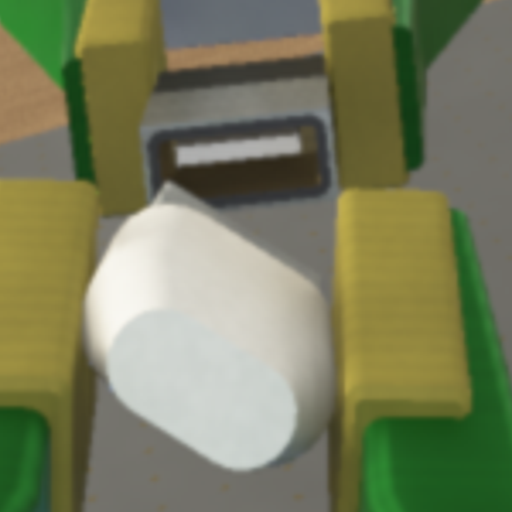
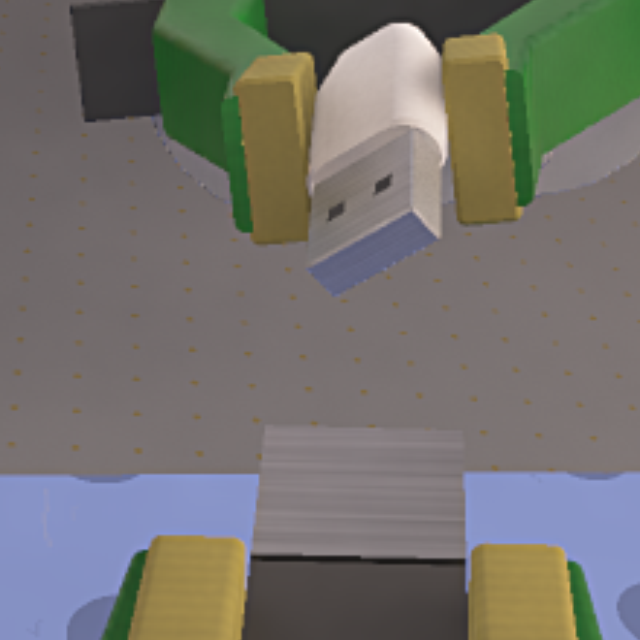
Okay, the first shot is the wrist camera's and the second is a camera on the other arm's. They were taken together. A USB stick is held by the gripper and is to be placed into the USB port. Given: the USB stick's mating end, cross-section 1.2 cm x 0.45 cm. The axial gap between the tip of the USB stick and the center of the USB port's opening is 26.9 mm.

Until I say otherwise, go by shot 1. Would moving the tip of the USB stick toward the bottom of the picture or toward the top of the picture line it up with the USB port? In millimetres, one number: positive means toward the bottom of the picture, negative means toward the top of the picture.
0.0
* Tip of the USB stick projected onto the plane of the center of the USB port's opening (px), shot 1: [238, 163]
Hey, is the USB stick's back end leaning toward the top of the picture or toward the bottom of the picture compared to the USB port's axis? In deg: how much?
Up, 4°
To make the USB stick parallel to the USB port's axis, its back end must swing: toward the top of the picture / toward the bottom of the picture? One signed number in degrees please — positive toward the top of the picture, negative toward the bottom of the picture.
-4
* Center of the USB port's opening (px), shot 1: [239, 163]
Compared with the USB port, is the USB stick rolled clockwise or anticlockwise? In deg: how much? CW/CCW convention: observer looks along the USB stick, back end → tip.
Clockwise, 38°
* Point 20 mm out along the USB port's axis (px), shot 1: [231, 231]
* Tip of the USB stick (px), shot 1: [227, 258]
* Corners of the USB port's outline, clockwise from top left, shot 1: [157, 141], [314, 125], [321, 186], [163, 202]
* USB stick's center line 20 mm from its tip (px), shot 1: [212, 332]
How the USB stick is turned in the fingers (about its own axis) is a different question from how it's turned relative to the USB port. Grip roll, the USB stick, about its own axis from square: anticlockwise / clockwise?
Clockwise
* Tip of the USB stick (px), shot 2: [372, 254]
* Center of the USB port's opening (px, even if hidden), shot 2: [363, 464]
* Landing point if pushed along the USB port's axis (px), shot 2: [363, 464]
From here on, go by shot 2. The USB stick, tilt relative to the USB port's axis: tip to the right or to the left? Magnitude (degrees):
0°
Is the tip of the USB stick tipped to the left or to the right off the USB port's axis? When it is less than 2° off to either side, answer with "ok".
ok
